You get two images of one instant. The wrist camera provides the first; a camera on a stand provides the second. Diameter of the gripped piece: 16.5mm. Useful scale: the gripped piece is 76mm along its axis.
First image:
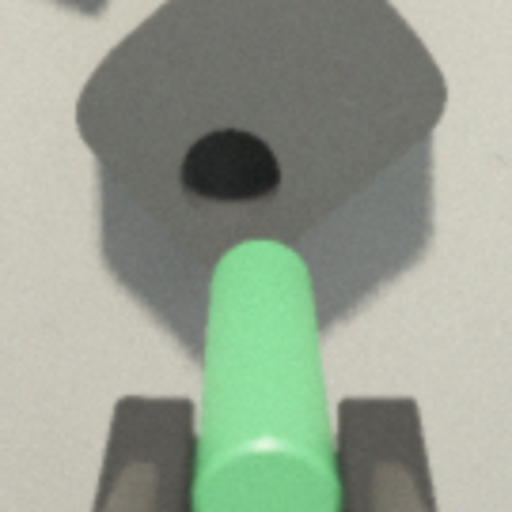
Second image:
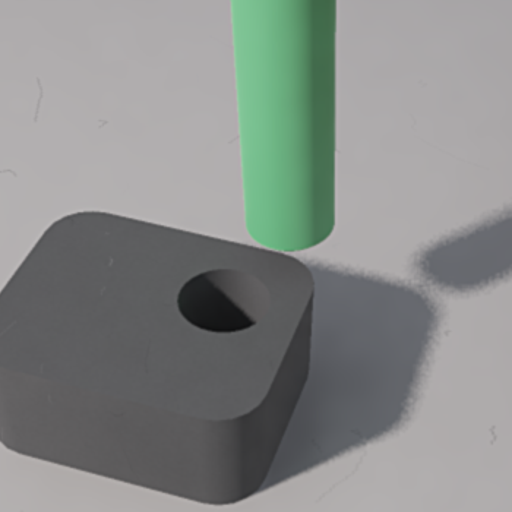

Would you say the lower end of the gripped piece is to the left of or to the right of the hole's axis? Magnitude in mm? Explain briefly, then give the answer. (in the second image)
Tip at (290, 225), hole at (224, 300)
Gap along the axis ≈ 6.8 mm
Pushed straight in, it lands at (289, 253)
Its miss has a component of 64.9 px to the right
Scale that way ≈ 5.43 px/mm
Offset = 64.9 / 5.43 = 12.0 mm
So: Right, 12.0 mm

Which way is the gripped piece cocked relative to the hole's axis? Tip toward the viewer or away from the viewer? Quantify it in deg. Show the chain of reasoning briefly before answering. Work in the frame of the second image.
Tip at (290, 225)
30 mm back along its center line: (286, 85)
If it were straight, that would be at (295, 84)
The difference has a component of 0.6 px toward the viewer
At about 3.35 px/mm, that's 0.6 / 3.35 = 0.2 mm
Its tail end leans asin(0.2 / 30) = 0° that way
So: 0 deg

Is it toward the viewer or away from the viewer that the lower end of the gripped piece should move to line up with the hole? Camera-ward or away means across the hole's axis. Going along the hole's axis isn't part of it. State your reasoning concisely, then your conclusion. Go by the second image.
The second image: tip at (290, 225), hole at (224, 300)
The first image: tip at (260, 286), hole at (230, 177)
Let g be the gap along the axis, d the offset away from the second image's camera, and s the offset to the right in the second image
s ≈ 11.9 mm
In the second image it looks 13.6 mm out along the axis: 0.73 g + 0.68 d - 0.03 s = 13.6
In the first image it looks 7.3 mm across the axis (right is positive): 0.92 d - 0.4 s = 7.3
Solving: g = 6.9 mm, d = 13.1 mm
So: Toward

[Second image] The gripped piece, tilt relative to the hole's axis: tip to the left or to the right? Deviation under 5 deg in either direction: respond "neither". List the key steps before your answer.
Tip at (290, 225)
30 mm back along its center line: (286, 85)
If it were straight, that would be at (295, 84)
The difference has a component of 9.1 px to the left
At about 6.03 px/mm, that's 9.1 / 6.03 = 1.5 mm
Its tail end leans asin(1.5 / 30) = 3° that way, so its tip points to the right
So: neither

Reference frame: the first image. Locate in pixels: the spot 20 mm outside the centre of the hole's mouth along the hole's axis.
(225, 214)

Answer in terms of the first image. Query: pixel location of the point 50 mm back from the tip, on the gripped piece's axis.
(264, 412)

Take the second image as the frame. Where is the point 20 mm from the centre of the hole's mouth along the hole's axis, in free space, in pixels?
(222, 213)

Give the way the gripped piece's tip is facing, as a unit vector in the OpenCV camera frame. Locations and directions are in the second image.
[0.00, 0.69, 0.72]

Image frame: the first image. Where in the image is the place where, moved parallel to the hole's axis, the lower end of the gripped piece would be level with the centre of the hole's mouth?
(261, 271)
